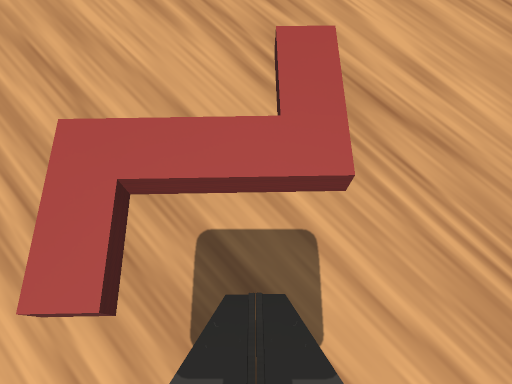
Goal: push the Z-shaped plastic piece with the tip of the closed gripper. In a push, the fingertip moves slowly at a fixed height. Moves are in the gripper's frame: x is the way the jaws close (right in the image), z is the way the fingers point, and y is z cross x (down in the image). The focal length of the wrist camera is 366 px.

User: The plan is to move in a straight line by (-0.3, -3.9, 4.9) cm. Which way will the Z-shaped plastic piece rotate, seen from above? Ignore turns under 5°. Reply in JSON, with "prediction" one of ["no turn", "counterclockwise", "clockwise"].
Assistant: {"prediction": "counterclockwise"}

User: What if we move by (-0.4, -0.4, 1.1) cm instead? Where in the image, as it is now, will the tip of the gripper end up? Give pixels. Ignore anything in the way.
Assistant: (241, 267)

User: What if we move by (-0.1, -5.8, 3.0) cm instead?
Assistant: (250, 77)
